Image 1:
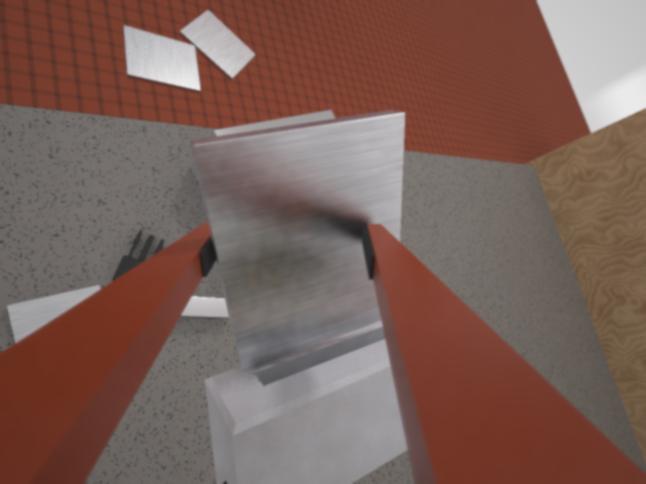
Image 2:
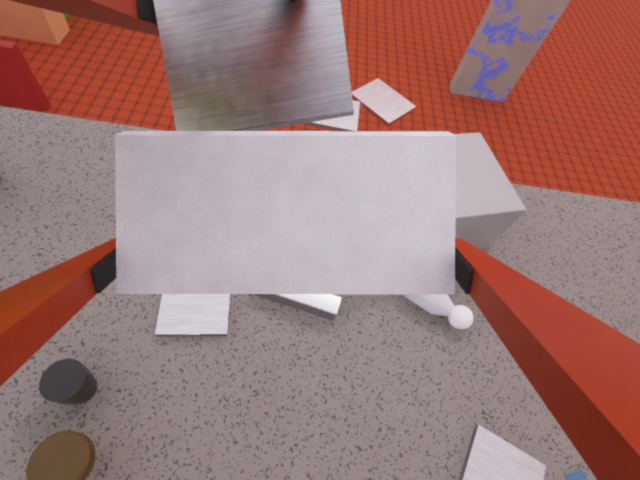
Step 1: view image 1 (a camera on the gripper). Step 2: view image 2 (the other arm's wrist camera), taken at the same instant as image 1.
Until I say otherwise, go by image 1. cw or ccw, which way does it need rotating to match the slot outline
ccw
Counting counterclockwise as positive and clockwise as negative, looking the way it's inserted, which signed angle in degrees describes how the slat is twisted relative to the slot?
-7°
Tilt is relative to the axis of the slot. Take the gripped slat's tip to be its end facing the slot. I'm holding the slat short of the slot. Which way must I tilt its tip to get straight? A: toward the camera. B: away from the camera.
A
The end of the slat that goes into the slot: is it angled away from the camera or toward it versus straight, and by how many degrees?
Away from the camera, 9°
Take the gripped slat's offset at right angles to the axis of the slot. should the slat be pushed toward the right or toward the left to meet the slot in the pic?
toward the right
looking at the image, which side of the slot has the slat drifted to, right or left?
left
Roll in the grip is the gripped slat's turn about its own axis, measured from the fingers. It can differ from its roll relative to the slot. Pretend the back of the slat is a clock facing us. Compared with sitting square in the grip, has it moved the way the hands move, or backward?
It has moved backward, 26°.
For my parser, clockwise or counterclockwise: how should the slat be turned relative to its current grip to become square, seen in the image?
clockwise
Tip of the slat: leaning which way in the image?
Right
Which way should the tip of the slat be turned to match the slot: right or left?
Left
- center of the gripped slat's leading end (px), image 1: (322, 335)
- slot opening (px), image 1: (335, 349)
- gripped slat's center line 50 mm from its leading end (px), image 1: (308, 172)
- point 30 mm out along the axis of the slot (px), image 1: (337, 256)
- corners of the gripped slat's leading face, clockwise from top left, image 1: (238, 358), (387, 305), (397, 315), (243, 372)
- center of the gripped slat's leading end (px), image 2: (265, 127)
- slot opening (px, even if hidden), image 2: (277, 142)
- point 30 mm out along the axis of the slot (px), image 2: (277, 31)
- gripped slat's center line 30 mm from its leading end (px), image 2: (248, 13)
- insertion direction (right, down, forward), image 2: [0.00, 1.00, 0.02]
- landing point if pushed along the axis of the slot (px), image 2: (265, 144)
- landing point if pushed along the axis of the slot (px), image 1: (321, 349)
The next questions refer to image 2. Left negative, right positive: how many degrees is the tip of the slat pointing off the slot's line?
8°
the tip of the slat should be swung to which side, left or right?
left
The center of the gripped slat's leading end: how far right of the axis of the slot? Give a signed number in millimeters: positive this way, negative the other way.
-3.3
